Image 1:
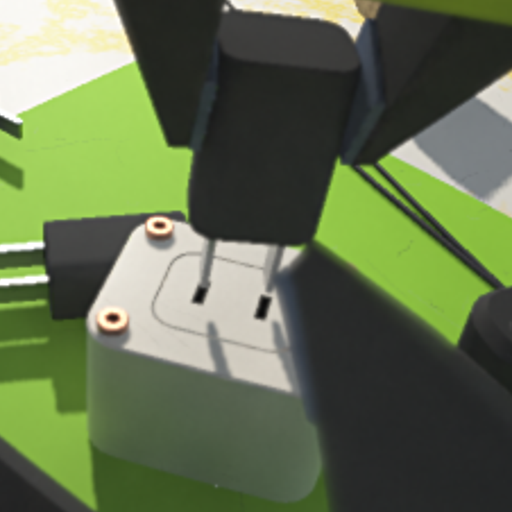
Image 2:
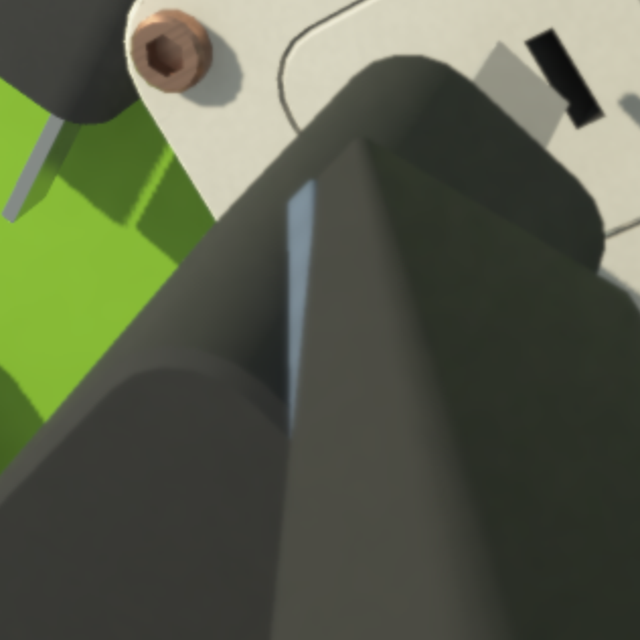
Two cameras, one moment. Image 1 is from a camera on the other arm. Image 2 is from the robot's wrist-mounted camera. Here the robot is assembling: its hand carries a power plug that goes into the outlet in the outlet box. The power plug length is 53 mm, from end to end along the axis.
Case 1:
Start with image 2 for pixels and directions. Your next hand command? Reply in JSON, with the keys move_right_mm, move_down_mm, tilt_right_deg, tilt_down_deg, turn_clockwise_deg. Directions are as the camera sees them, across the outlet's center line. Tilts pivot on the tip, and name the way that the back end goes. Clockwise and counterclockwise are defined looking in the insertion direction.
{"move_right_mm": 0.2, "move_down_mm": 0.3, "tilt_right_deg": -4, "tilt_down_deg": 0, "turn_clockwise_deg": 17}
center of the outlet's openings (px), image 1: (232, 299)
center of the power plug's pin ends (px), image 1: (235, 280)
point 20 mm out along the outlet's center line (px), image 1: (244, 220)
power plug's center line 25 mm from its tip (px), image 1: (257, 179)
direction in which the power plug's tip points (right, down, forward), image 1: [-0.08, 0.70, 0.71]
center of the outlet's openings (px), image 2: (490, 114)
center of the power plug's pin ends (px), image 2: (467, 136)
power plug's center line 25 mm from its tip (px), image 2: (363, 305)
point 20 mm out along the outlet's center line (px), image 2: (397, 231)
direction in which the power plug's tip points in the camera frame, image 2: [0.33, -0.28, 0.90]
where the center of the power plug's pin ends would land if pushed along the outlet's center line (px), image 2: (488, 111)
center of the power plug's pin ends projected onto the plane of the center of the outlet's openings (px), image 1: (232, 298)
